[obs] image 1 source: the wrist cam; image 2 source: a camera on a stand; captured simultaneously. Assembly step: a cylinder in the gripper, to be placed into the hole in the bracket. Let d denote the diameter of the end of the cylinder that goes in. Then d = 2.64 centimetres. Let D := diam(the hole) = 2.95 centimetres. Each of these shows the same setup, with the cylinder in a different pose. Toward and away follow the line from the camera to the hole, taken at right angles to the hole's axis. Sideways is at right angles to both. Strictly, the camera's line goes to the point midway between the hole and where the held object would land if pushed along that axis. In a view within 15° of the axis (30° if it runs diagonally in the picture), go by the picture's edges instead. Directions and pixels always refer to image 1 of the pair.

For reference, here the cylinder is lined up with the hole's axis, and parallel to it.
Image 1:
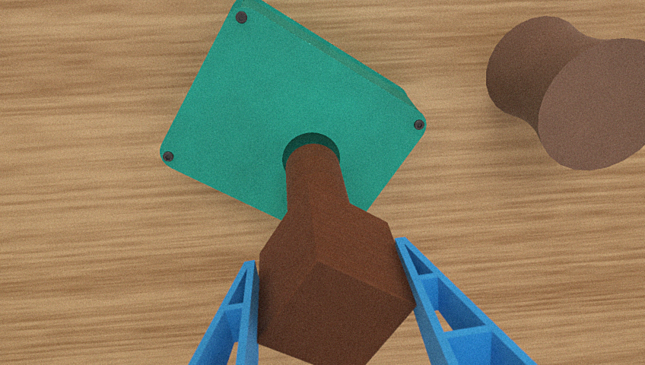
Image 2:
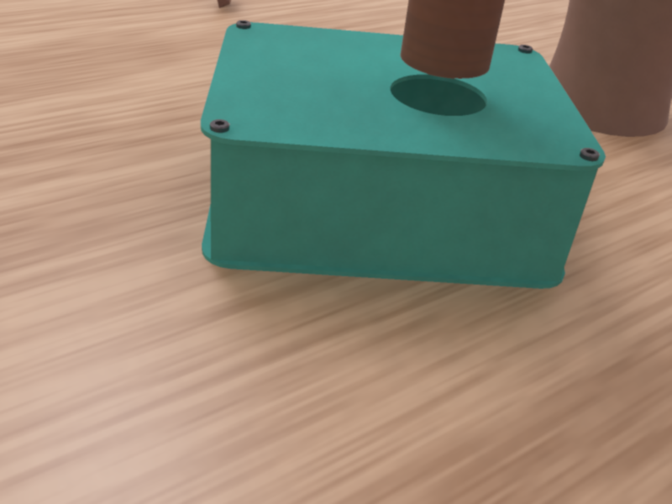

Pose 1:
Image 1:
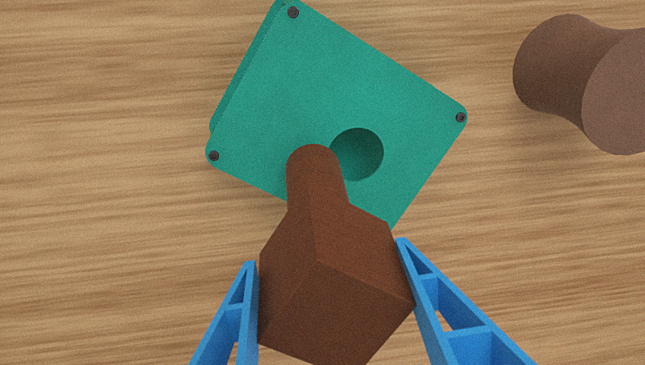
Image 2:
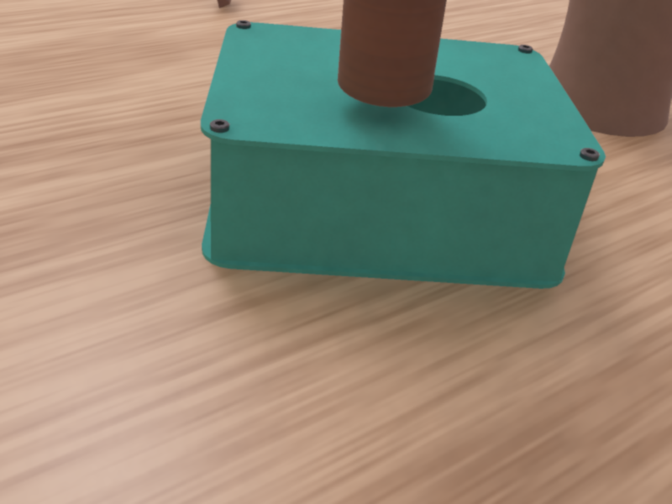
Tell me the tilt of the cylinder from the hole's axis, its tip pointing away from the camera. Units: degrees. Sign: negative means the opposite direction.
-1.2

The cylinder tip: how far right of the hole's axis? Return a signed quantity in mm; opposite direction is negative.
-22.2

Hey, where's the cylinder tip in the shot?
(312, 168)

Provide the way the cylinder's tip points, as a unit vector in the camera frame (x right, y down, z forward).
[-0.09, -0.47, 0.88]

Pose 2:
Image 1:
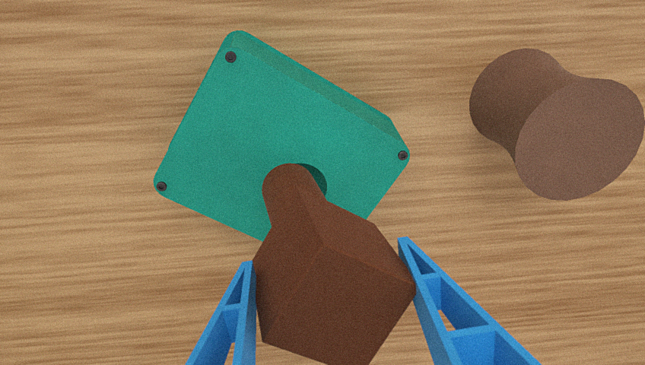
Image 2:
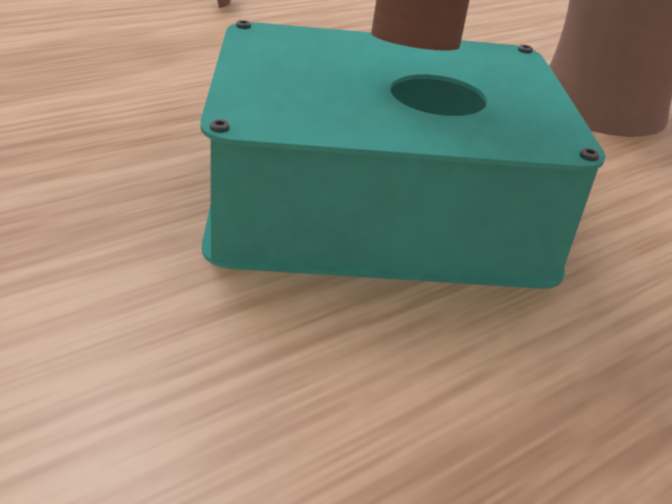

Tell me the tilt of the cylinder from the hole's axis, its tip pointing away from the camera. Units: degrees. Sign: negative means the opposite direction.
+6.9

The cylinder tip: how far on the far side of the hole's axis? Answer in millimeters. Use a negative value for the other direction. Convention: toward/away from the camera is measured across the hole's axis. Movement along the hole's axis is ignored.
-8.1

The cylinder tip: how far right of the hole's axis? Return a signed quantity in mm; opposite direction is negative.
-5.5

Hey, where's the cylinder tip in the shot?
(288, 188)

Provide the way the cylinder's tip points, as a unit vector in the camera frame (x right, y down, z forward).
[-0.22, -0.35, 0.91]

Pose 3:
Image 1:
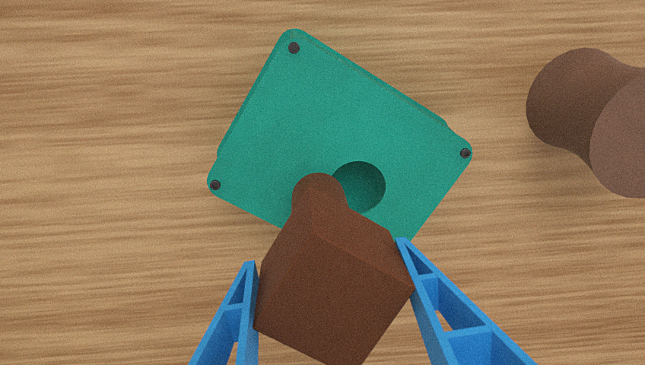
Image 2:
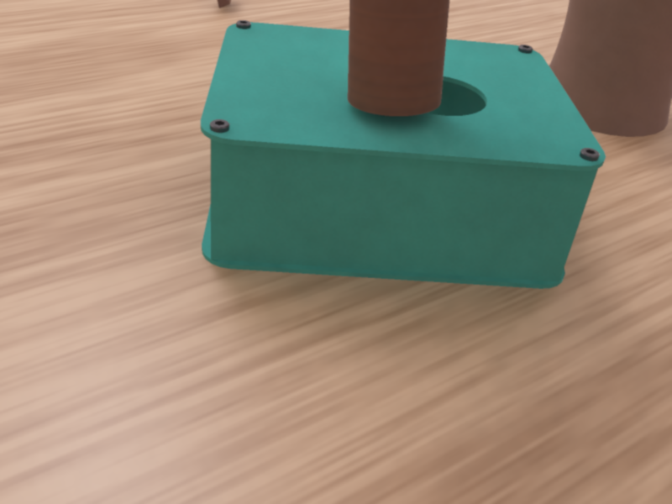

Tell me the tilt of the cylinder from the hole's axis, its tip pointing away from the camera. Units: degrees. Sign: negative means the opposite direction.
+7.0

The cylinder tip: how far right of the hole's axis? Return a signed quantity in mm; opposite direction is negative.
-20.0

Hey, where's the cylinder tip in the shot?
(318, 198)

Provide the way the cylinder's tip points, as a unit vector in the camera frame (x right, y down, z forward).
[-0.06, -0.29, 0.96]

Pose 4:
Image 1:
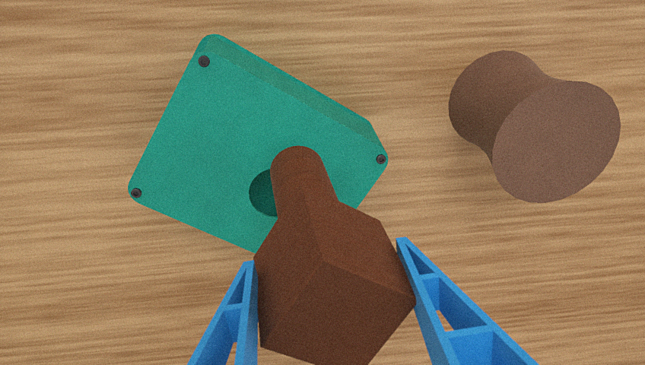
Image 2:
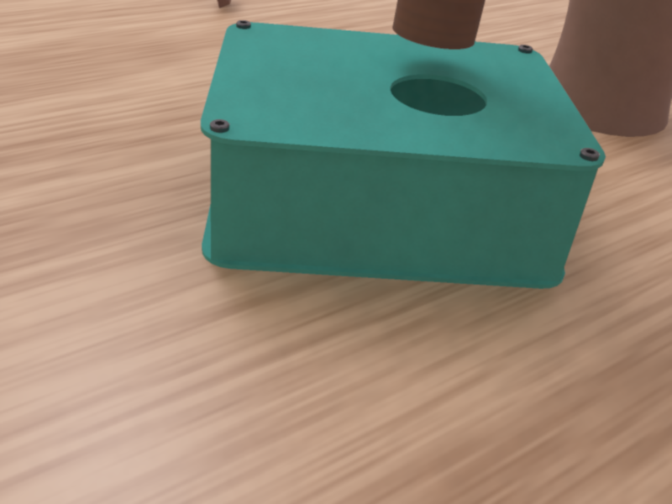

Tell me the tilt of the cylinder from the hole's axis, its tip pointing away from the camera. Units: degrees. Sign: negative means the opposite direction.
+0.1

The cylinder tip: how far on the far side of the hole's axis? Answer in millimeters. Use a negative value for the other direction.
-17.3

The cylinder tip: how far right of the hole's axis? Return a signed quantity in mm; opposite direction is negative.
+11.0

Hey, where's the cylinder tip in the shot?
(297, 170)

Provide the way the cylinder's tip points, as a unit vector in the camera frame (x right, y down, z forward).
[-0.17, -0.46, 0.87]
